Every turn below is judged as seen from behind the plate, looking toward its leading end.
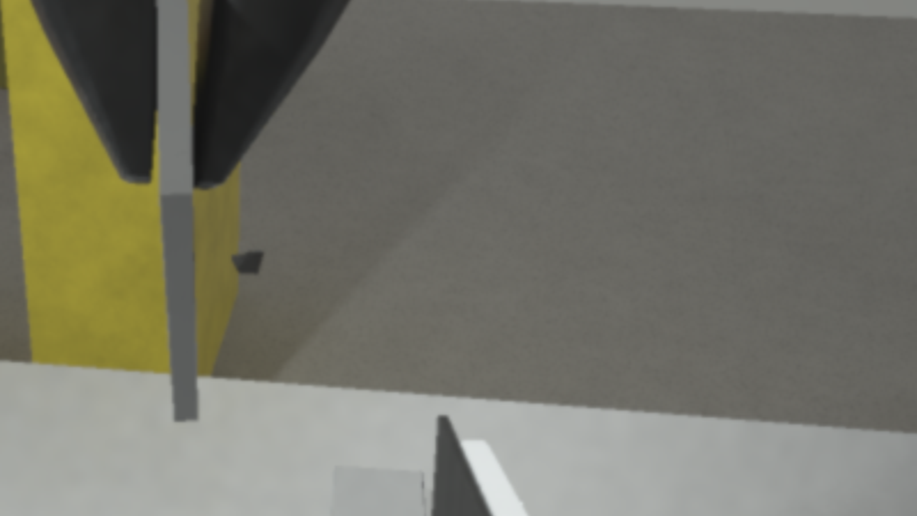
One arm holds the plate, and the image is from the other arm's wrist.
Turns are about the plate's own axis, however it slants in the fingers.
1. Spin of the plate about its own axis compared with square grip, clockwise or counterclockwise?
Clockwise

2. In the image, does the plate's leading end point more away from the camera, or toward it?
Toward
